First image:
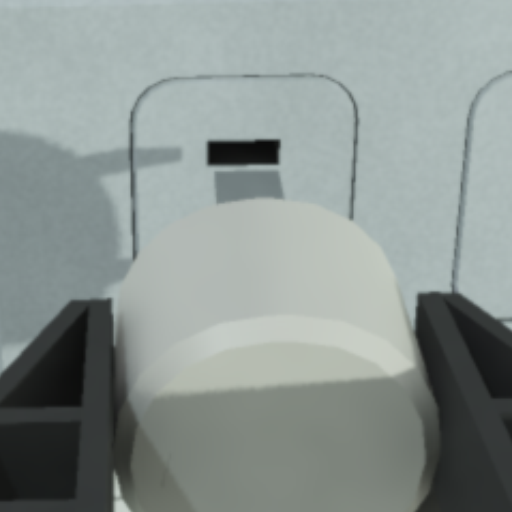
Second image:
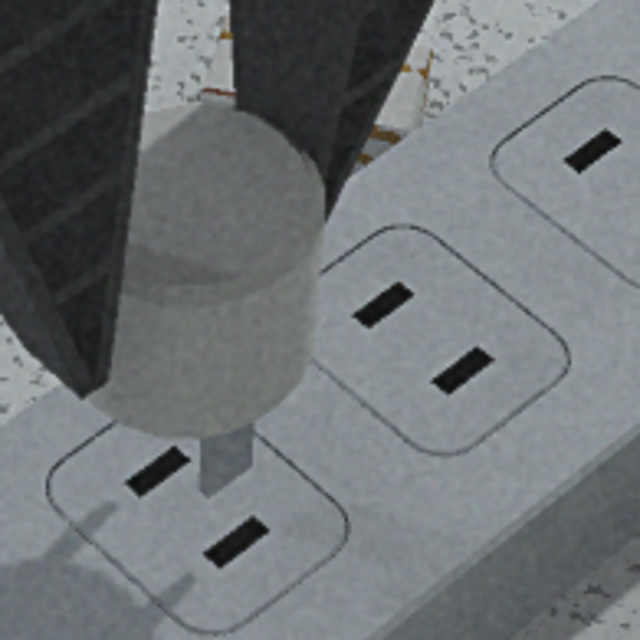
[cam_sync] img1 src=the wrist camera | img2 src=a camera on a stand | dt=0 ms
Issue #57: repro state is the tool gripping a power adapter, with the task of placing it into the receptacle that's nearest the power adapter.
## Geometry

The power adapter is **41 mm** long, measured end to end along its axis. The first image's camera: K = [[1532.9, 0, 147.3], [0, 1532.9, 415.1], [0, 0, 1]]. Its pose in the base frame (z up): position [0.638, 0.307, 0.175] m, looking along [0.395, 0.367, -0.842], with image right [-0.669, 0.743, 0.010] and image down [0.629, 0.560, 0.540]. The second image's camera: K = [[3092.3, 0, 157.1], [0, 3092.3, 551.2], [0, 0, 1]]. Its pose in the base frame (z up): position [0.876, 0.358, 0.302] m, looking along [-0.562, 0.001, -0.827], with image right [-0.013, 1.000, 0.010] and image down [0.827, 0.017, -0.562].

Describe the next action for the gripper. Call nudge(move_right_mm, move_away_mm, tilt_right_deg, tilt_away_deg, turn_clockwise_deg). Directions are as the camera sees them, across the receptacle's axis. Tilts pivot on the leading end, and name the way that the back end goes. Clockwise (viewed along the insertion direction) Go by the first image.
nudge(0.1, 1.8, 0, 0, 0)
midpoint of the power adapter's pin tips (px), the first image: x=245, y=234
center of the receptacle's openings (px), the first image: x=242, y=208
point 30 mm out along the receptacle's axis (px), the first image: x=263, y=349
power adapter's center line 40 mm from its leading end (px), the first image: x=277, y=457
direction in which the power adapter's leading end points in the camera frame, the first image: [-0.01, -0.54, 0.84]
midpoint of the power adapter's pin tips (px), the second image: x=184, y=444
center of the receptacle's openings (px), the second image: x=196, y=506
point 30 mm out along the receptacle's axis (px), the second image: x=203, y=336
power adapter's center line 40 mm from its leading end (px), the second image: x=192, y=199
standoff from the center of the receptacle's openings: 10.0 mm
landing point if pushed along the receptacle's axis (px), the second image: x=183, y=498
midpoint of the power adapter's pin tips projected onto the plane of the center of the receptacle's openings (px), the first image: x=239, y=193
